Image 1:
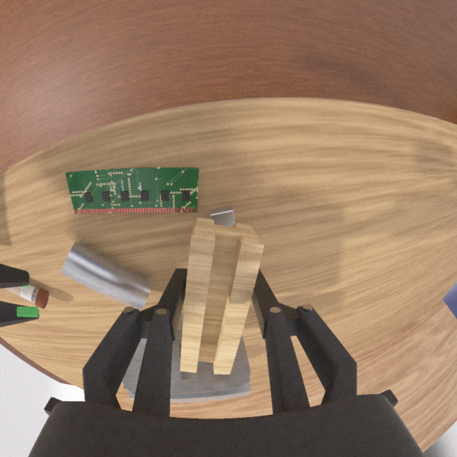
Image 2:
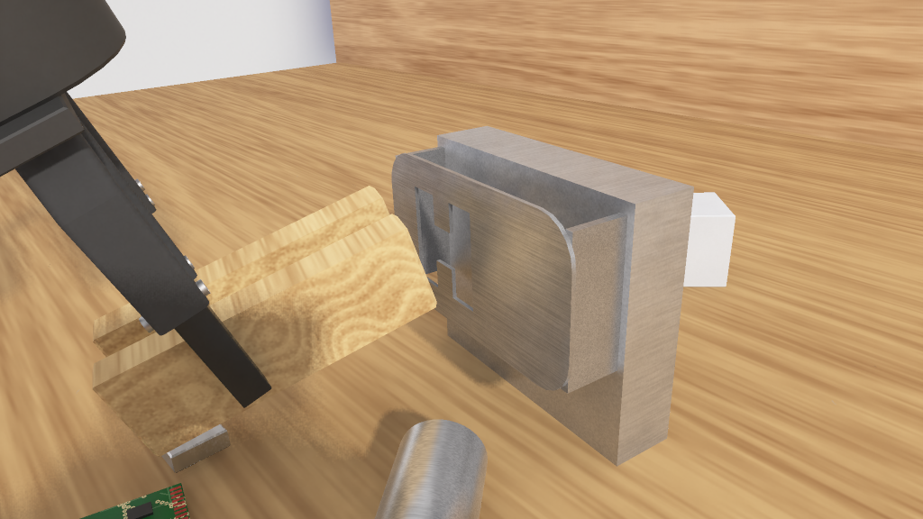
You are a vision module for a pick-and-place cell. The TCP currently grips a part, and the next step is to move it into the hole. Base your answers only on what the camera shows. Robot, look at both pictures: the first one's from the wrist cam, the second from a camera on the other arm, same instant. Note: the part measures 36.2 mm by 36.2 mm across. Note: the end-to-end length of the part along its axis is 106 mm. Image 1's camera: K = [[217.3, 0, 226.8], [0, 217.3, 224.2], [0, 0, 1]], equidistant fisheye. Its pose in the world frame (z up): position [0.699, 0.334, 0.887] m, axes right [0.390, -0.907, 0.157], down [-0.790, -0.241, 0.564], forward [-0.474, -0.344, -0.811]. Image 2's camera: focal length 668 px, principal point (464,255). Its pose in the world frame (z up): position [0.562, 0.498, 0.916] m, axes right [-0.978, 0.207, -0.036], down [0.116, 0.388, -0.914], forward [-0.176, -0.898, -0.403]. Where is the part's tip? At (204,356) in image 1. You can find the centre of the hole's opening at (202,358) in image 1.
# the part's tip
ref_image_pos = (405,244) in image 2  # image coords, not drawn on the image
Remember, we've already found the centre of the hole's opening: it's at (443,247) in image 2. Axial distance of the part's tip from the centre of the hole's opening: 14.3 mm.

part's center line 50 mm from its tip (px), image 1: (212,309)
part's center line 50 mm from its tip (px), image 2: (278,309)
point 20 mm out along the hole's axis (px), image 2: (395,260)
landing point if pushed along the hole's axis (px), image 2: (438,234)
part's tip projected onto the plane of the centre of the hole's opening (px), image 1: (205,362)

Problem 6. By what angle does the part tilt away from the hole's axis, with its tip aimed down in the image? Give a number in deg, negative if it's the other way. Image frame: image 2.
-12

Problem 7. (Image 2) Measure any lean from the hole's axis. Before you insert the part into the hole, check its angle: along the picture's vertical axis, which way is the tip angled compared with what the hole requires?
Up

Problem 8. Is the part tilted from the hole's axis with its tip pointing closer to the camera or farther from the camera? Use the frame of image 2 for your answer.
closer

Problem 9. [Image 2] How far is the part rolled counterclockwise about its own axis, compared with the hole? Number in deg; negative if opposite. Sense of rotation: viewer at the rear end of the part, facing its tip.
-7

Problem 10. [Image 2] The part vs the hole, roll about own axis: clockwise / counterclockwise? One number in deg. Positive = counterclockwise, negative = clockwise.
-7
